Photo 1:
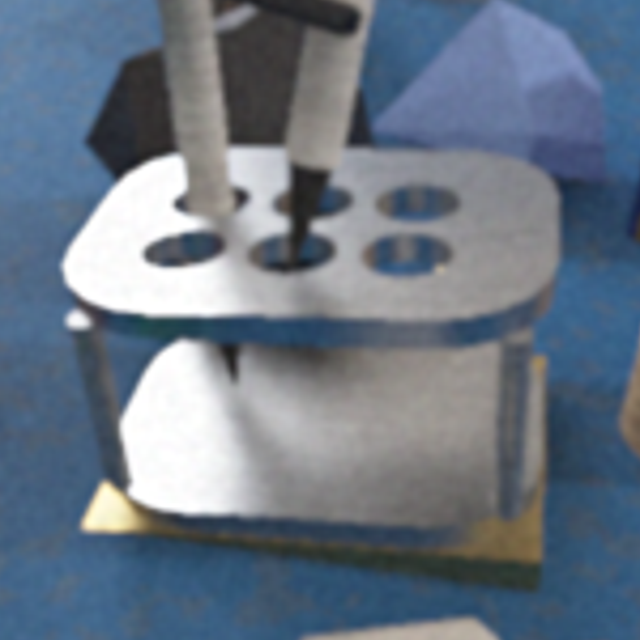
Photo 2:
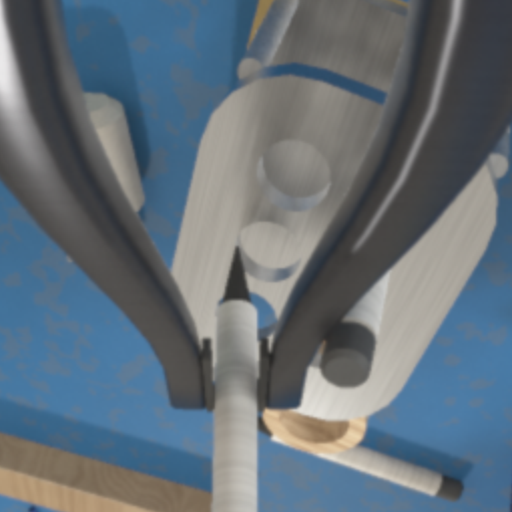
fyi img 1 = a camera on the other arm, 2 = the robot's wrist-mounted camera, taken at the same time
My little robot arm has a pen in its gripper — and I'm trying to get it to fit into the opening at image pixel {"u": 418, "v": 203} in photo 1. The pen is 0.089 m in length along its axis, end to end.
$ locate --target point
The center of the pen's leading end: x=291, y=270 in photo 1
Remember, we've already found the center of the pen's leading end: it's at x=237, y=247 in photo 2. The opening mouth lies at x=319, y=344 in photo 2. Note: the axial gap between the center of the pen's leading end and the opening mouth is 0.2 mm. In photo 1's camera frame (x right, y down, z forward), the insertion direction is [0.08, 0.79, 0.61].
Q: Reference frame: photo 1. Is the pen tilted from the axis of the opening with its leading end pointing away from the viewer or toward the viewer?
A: Toward
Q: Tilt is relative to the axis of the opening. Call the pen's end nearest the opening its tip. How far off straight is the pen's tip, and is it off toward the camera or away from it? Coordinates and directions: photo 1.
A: 14°, toward the camera
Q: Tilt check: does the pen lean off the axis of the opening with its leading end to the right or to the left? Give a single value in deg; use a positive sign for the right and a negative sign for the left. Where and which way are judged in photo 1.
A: -14
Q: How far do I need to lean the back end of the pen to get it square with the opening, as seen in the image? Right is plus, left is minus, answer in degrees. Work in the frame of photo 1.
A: -14°
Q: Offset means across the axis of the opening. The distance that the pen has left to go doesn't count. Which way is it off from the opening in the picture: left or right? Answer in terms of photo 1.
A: Left
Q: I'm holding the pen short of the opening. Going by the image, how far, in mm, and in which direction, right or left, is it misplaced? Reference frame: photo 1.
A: 21 mm, left
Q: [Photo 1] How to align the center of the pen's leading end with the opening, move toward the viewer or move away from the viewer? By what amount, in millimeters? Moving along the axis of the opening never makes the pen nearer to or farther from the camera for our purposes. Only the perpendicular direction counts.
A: Away, 22 mm
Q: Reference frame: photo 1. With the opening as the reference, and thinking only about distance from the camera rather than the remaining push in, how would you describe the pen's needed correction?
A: Further from the camera
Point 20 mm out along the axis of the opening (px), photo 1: x=417, y=86
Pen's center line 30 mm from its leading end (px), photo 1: x=329, y=71
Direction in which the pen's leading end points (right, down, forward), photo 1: [-0.18, 0.89, 0.41]
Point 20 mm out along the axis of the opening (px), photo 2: x=304, y=402
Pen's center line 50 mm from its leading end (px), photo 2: x=235, y=456
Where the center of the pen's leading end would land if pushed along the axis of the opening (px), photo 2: x=237, y=246
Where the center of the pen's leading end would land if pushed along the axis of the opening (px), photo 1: x=291, y=272
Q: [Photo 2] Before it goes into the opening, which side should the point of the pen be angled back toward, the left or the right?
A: It should be angled back toward the right.
